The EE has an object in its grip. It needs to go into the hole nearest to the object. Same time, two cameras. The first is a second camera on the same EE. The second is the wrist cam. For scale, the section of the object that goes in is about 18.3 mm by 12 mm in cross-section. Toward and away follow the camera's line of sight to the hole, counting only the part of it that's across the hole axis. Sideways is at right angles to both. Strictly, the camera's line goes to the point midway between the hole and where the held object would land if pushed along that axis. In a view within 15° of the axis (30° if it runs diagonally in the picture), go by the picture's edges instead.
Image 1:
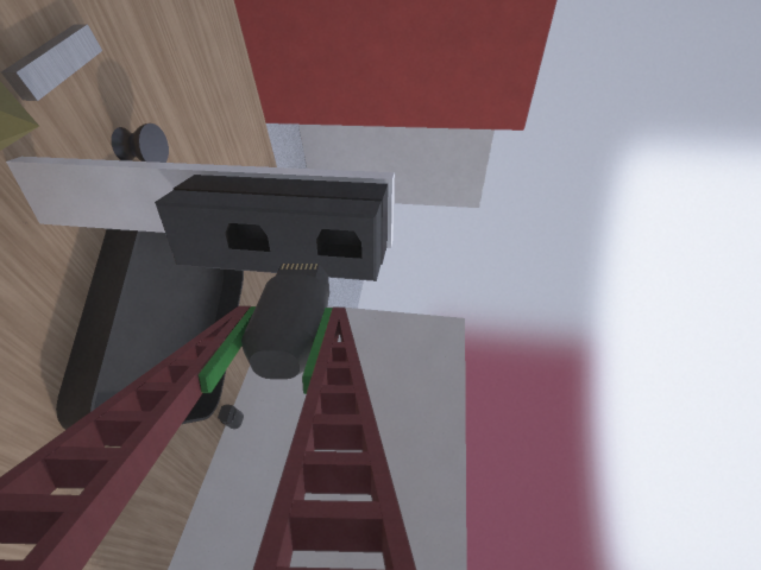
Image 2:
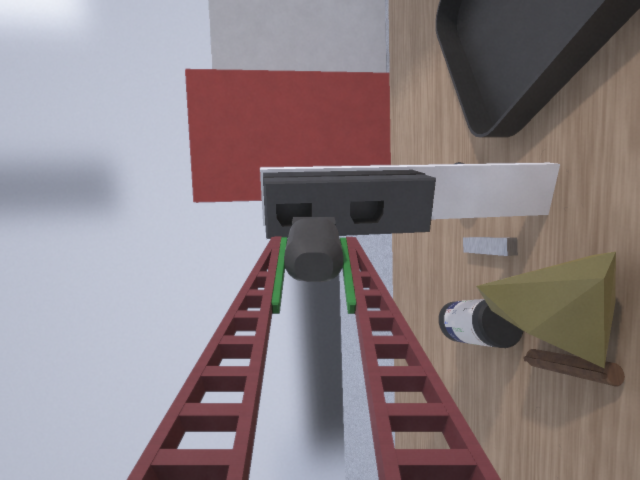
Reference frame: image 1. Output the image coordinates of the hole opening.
(338, 243)

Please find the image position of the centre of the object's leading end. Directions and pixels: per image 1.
(302, 277)

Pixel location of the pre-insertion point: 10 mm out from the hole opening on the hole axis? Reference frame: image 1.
(332, 256)

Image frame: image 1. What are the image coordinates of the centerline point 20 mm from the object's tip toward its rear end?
(291, 314)

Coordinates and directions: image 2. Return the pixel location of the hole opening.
(294, 215)

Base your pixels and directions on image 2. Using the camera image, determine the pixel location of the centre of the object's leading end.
(313, 229)

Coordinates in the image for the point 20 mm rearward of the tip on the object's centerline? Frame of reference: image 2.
(313, 245)

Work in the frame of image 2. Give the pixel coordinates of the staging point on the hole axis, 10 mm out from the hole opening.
(295, 220)

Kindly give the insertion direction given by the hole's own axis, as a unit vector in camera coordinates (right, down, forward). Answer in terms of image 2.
[-0.13, -0.31, 0.94]

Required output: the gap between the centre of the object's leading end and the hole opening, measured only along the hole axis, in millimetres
26.2

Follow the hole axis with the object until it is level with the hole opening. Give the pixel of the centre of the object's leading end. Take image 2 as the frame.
(307, 215)

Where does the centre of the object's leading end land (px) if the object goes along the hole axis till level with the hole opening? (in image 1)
(322, 241)

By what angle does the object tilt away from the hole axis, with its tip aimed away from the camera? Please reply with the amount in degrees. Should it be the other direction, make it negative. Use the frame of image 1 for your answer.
+4

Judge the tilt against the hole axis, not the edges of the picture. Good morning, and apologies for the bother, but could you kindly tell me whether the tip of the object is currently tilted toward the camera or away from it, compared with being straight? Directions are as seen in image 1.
Away

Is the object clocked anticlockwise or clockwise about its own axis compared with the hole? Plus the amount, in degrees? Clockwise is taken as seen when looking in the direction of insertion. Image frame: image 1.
0 deg

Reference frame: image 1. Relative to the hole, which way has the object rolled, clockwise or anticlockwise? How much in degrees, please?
0 deg

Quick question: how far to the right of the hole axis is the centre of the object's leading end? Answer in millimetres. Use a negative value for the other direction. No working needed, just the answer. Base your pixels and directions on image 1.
-6.2

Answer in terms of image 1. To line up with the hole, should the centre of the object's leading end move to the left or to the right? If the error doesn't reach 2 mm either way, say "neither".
Right

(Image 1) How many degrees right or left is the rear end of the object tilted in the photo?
7° right.

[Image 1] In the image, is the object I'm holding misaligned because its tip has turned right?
No

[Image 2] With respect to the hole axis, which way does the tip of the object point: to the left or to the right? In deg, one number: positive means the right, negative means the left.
+7

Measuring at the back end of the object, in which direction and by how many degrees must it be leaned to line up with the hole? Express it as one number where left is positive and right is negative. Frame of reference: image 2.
-7°
